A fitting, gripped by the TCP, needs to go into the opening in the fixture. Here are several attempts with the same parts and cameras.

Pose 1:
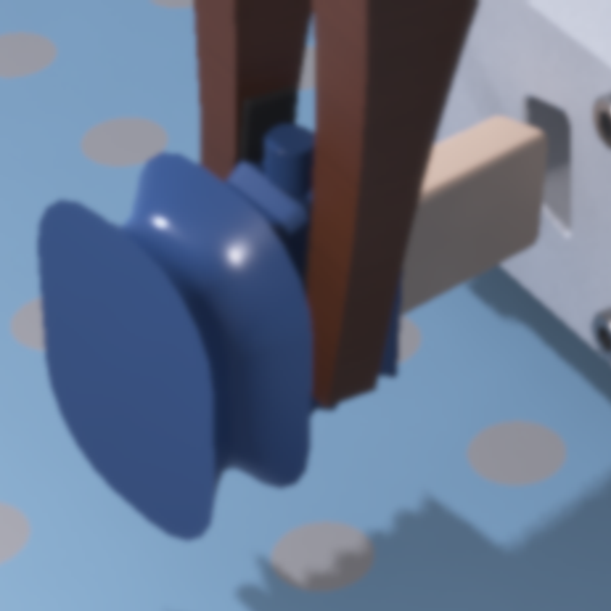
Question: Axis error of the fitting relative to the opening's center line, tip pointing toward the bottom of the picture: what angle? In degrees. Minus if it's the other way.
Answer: -4

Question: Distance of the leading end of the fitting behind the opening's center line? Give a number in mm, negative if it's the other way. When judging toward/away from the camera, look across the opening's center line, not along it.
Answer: 2

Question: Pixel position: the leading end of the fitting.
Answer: [518, 172]

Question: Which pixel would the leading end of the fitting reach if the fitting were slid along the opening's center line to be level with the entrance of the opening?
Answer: [541, 163]

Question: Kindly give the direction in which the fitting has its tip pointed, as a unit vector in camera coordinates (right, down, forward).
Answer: [0.72, -0.47, 0.51]

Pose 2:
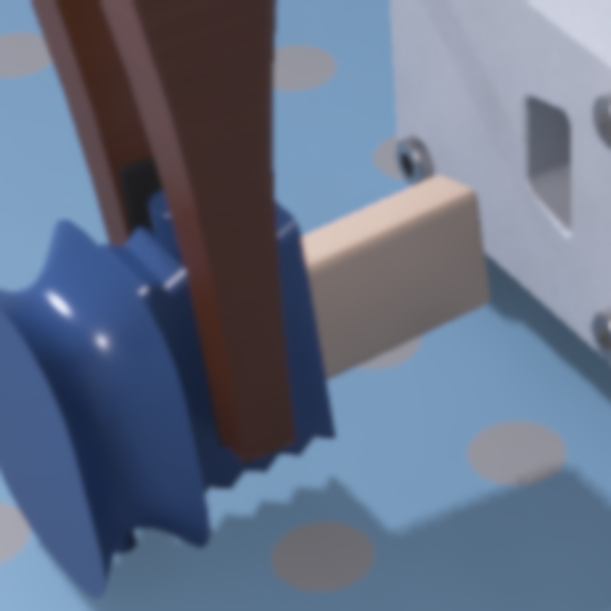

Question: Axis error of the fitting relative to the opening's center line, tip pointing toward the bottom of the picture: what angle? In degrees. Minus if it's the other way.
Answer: -3

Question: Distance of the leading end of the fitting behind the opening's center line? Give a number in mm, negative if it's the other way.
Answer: 3

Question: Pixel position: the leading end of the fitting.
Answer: [464, 232]

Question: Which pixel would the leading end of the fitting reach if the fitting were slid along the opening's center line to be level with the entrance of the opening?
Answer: [548, 198]

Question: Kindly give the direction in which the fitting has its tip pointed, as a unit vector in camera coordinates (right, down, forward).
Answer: [0.82, -0.44, 0.36]

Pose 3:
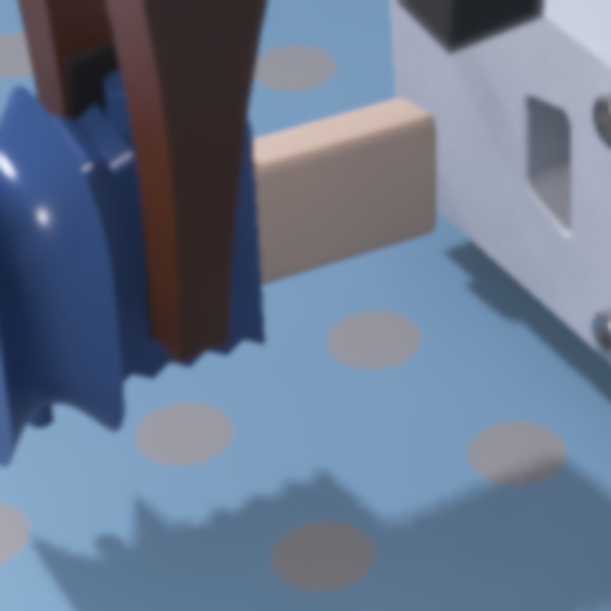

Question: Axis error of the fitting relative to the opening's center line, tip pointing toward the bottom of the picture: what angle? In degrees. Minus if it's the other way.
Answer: 4

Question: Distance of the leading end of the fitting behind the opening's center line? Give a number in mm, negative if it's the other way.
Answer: 6

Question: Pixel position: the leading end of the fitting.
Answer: [419, 158]

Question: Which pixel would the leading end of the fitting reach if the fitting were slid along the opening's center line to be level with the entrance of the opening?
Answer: [506, 124]

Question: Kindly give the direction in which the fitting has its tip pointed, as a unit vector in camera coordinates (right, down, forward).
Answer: [0.87, -0.33, 0.36]

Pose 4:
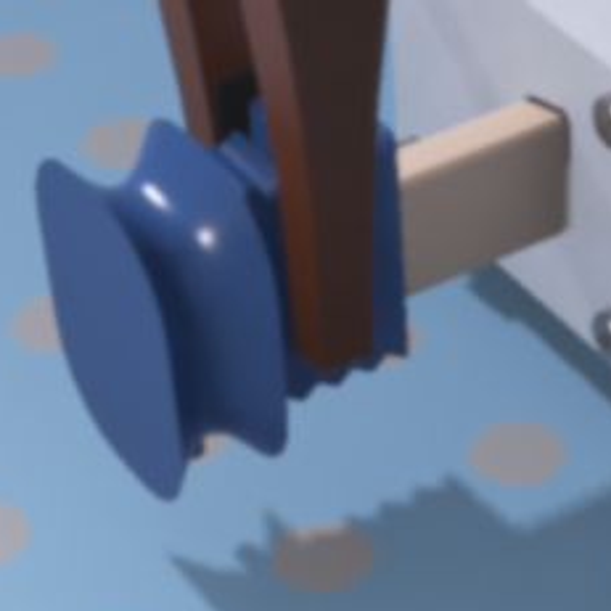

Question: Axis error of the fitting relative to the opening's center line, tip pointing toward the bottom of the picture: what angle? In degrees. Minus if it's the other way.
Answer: 0

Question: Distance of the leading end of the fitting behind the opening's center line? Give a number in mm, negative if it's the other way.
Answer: 0

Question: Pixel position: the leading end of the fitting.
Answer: [545, 160]

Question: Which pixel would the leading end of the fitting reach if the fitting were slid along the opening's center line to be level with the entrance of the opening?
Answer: [546, 159]

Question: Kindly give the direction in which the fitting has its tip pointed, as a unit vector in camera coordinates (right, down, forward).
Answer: [0.83, -0.40, 0.39]

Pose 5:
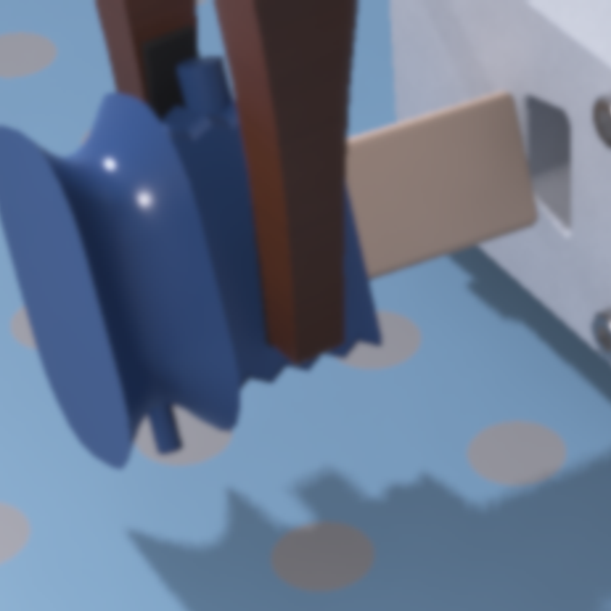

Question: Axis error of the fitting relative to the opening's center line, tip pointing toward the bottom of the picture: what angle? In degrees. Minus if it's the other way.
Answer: 3

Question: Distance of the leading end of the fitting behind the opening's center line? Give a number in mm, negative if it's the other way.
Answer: 4

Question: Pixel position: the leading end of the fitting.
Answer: [510, 154]

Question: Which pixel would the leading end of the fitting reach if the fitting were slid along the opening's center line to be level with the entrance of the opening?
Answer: [524, 148]

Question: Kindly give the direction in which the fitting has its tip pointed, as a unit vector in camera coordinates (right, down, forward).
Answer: [0.86, -0.35, 0.37]

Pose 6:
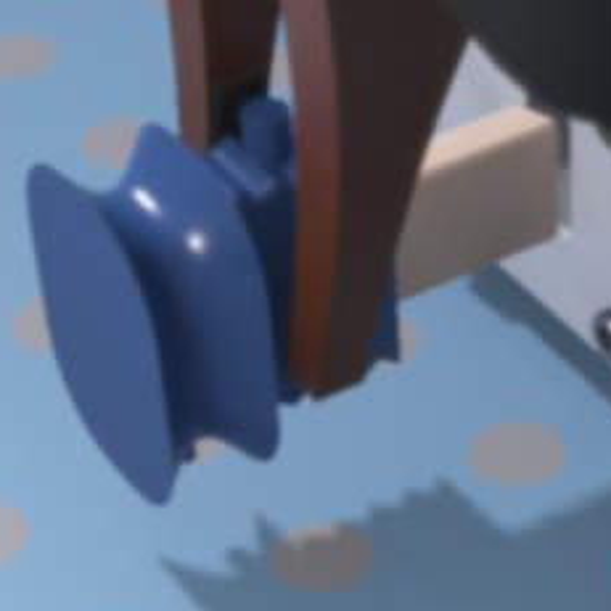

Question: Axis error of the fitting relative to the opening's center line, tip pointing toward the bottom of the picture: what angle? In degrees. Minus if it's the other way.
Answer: 0

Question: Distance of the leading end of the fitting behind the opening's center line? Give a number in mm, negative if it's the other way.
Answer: 0

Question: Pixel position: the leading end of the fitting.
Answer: [538, 164]

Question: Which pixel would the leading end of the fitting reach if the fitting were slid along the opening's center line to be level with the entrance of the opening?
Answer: [547, 160]

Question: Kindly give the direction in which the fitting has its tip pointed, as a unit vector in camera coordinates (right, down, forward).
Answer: [0.83, -0.40, 0.39]

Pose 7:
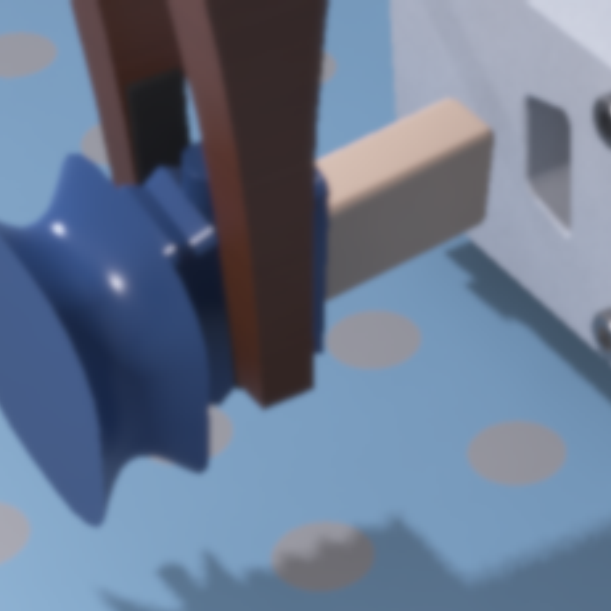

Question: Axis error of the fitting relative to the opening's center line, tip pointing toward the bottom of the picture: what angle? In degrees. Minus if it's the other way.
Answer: -4

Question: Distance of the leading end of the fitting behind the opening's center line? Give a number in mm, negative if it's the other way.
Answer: -3

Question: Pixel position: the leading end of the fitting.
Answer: [469, 154]

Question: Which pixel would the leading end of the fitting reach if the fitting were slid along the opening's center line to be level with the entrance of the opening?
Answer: [544, 125]

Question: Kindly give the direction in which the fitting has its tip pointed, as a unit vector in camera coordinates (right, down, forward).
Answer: [0.81, -0.47, 0.36]

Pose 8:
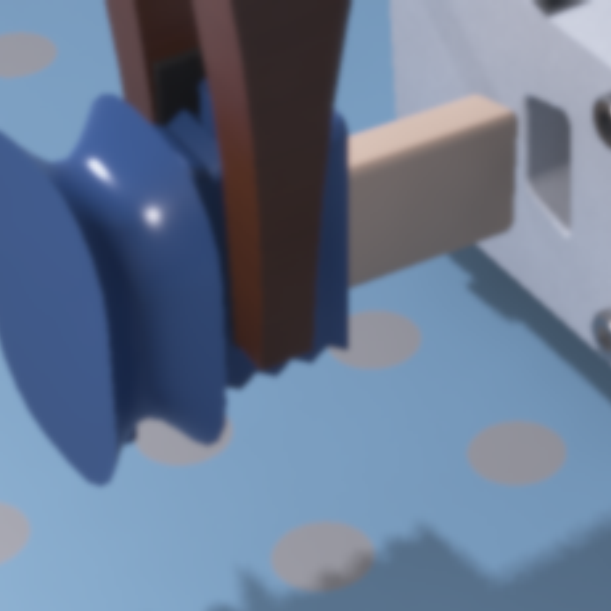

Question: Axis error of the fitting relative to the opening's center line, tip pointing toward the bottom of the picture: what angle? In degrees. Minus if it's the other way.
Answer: 2

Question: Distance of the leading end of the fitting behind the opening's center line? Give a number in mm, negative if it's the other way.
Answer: -2

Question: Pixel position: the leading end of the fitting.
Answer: [495, 155]

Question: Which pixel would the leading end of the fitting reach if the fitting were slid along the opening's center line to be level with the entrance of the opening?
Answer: [546, 135]

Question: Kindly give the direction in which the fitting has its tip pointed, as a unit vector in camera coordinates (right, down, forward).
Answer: [0.82, -0.37, 0.43]
